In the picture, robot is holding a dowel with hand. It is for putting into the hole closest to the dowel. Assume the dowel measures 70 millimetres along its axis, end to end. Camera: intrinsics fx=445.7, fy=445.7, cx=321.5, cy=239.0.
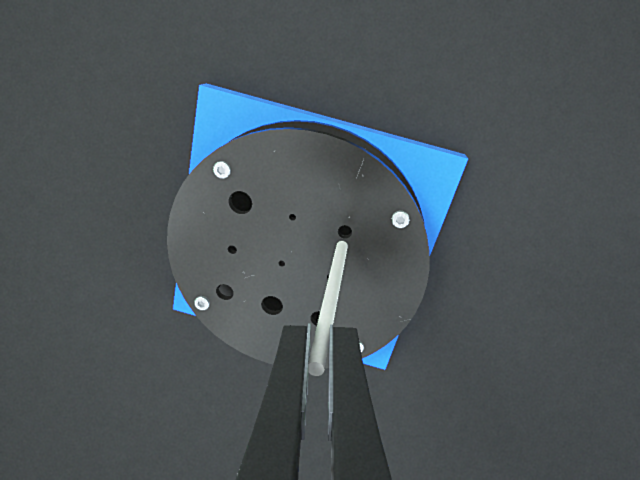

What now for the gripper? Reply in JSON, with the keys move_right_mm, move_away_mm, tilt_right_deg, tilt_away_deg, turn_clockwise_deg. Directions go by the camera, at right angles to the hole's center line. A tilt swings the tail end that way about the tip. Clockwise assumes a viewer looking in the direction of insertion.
{"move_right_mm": -0.1, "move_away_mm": 0.1, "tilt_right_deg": 0, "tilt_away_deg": 0, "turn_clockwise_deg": 0}
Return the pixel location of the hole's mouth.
(344, 231)
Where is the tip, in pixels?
(342, 246)
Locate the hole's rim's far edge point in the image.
(343, 238)
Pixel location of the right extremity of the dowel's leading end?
(347, 247)
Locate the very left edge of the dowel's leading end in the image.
(336, 244)
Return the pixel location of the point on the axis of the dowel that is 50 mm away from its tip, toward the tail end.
(325, 320)
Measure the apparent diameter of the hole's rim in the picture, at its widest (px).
14 px
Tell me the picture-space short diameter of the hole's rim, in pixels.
13 px
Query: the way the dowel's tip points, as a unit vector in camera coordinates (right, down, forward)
[0.13, -0.41, 0.90]
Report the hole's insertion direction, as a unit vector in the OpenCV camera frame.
[0.13, -0.40, 0.91]
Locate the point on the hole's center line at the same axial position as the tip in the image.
(341, 246)
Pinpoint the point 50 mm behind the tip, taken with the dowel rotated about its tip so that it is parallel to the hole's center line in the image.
(325, 320)
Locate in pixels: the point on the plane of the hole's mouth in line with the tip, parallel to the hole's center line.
(345, 231)
